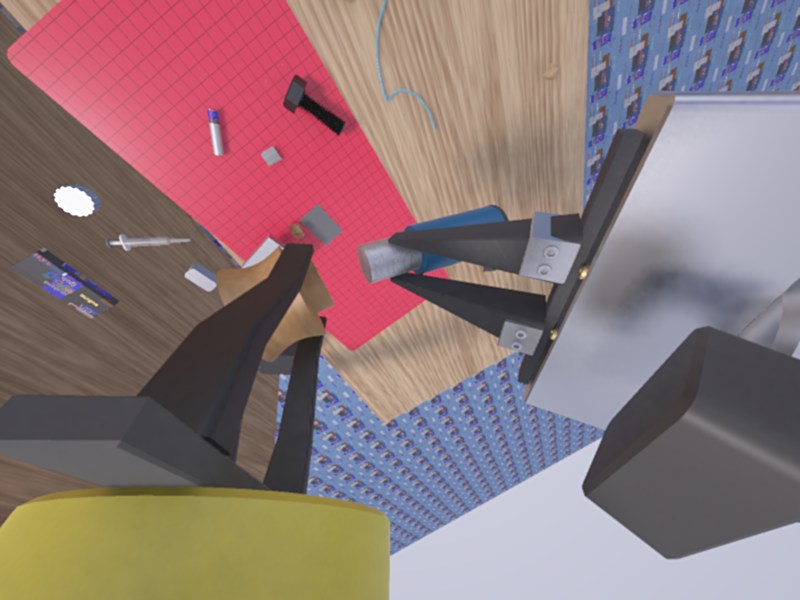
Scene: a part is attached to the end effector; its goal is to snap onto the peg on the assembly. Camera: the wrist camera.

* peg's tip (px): [364, 264]
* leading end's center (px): [323, 281]
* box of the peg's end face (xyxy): [357, 244, 371, 283]
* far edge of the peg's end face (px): [360, 265]
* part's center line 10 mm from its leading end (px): [304, 290]
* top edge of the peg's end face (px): [358, 245]
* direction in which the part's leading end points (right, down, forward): [0.87, -0.45, 0.22]
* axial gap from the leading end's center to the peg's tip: 2.34 cm
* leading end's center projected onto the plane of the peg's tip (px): [367, 269]
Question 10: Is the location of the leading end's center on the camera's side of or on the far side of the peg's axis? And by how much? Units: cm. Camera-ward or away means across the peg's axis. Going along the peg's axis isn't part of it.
Unclear from this view: somewhere between 0.50 cm to the camera's side and 0.50 cm to the far side. A closer look or another angle would help.
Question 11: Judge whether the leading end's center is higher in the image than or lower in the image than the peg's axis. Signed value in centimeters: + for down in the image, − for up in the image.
0.28
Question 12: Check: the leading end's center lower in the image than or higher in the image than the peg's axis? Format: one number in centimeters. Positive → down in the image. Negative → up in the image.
0.28
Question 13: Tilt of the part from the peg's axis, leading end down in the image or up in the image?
up
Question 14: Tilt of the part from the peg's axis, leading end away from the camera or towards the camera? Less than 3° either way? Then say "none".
towards
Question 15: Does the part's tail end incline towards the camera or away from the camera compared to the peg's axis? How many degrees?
4° away
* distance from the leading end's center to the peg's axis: 0.39 cm
